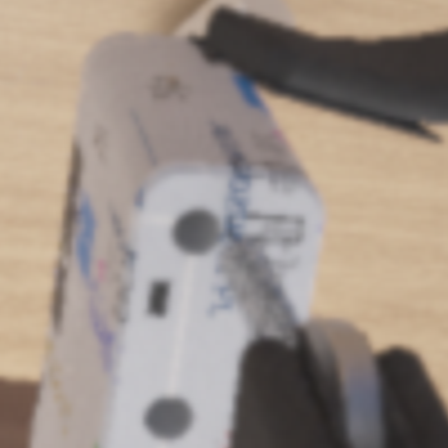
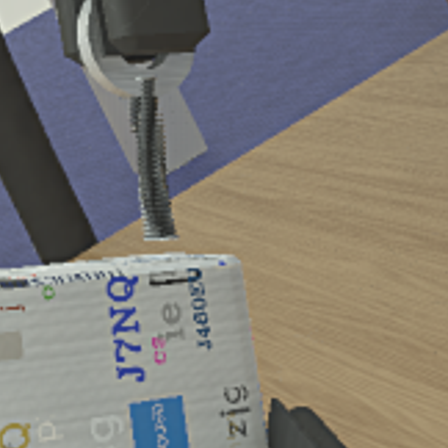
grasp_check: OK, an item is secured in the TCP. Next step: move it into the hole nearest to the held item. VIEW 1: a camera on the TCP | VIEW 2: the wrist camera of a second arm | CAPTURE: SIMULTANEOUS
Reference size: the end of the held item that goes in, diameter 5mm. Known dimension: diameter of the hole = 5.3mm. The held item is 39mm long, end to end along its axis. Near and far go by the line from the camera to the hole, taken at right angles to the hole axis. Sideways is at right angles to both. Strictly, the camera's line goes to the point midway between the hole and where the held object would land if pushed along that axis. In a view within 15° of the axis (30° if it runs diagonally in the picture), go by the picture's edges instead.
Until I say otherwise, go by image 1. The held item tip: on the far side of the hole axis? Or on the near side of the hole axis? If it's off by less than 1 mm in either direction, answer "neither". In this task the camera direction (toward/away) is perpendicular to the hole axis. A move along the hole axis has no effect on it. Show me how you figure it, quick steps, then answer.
Image 1: leading end at [242, 259], hole at [197, 232]
Image 2: leading end at [161, 239], hole at [152, 257]
Let g be the gap along the axis, d the offset away from image 1's camera, and s the offset to the right in image 1
s ≈ 3.0 mm
In image 1 it looks 4.1 mm out along the axis: 0.5 g + 0.86 d - 0.01 s = 4.1
In image 2 it looks 2.5 mm out along the axis: 1.0 g - 0.07 d - 0.03 s = 2.5
Solving: g = 2.8 mm, d = 3.2 mm
Answer: far side
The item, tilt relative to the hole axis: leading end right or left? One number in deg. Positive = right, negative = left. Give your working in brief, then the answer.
Leading end at [242, 259]
10 mm back along its center line: [267, 311]
If it were straight, that would be at [266, 312]
The difference has a component of 0.7 px right
At about 10.51 px/mm, that's 0.7 / 10.51 = 0.1 mm
Its rear end leans asin(0.1 / 10) = 1° that way, so its leading end points left
Answer: -1
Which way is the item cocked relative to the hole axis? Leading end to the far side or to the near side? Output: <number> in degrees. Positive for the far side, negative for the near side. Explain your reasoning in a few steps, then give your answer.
Leading end at [242, 259]
10 mm back along its center line: [267, 311]
If it were straight, that would be at [266, 312]
The difference has a component of 1.2 px to the near side
At about 9.47 px/mm, that's 1.2 / 9.47 = 0.1 mm
Its rear end leans asin(0.1 / 10) = 1° that way, so its leading end points to the far side
Answer: 1
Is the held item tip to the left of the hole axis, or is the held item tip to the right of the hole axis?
right
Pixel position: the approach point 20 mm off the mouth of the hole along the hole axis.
[243, 339]
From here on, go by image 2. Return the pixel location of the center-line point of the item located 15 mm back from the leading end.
[148, 136]
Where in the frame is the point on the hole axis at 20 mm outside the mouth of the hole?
[134, 123]
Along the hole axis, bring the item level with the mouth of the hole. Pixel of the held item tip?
[164, 259]
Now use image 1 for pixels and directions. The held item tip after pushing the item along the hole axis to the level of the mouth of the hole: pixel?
[235, 246]
